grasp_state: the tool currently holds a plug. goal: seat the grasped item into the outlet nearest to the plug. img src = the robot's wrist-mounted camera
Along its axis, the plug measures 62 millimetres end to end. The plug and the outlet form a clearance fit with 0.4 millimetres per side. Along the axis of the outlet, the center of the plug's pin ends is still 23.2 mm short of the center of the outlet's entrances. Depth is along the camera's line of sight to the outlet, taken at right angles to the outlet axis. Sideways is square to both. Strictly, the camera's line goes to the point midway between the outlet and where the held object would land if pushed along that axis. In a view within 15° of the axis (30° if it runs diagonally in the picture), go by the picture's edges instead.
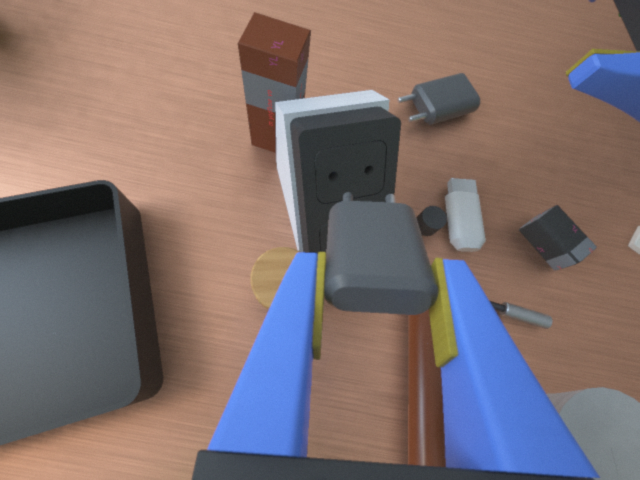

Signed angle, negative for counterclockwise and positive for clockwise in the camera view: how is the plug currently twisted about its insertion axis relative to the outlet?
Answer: 4°
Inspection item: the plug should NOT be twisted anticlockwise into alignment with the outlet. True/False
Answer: False
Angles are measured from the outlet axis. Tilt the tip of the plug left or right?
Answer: Left
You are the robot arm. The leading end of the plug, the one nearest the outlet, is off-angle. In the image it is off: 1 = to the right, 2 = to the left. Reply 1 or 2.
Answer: 1
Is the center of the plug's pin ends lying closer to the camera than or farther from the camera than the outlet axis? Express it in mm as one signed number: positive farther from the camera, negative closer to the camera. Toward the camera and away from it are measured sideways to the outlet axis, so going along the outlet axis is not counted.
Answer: +0.8
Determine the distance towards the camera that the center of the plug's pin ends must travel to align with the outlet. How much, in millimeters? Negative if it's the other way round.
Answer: +0.8
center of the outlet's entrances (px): [351, 173]
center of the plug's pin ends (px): [369, 196]
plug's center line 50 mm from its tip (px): [377, 273]
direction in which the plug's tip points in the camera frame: [0.06, -0.61, 0.79]
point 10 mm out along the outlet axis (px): [358, 182]
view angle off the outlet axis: 32°
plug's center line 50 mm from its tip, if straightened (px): [426, 267]
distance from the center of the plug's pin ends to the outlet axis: 1.0 mm
